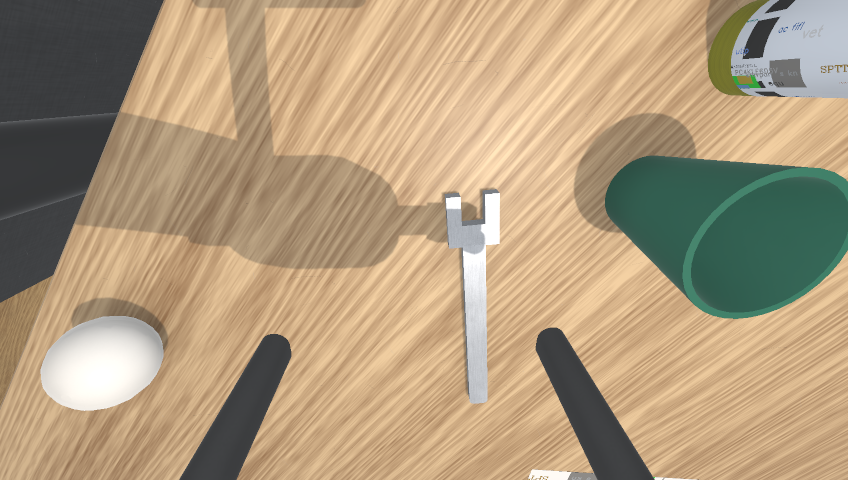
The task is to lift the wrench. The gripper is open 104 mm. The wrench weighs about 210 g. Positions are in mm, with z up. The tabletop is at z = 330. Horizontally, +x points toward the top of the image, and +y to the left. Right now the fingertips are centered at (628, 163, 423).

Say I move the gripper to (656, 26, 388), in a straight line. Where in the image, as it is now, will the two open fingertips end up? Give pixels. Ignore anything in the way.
(584, 245) and (786, 242)

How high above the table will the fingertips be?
58 mm

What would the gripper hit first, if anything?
The cup

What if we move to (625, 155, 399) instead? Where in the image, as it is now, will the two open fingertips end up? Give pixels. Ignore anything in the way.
(325, 315) and (534, 310)

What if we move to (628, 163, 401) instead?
(306, 314) and (520, 309)
